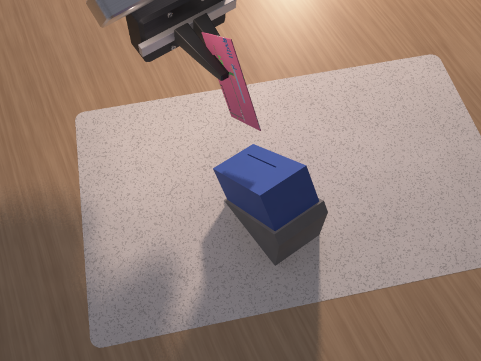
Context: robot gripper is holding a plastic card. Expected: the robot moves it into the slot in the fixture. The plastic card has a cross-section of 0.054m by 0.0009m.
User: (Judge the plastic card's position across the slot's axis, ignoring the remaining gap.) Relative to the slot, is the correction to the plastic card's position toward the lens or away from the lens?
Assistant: Toward the lens
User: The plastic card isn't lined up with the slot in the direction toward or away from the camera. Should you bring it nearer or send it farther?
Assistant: Nearer
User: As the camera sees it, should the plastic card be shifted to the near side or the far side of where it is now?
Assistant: the near side
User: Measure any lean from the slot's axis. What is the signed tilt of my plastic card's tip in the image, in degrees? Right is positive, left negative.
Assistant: -3°
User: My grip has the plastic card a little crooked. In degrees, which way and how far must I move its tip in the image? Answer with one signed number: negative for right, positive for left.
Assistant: -3°
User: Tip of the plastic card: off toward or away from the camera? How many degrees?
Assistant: Away, 5°
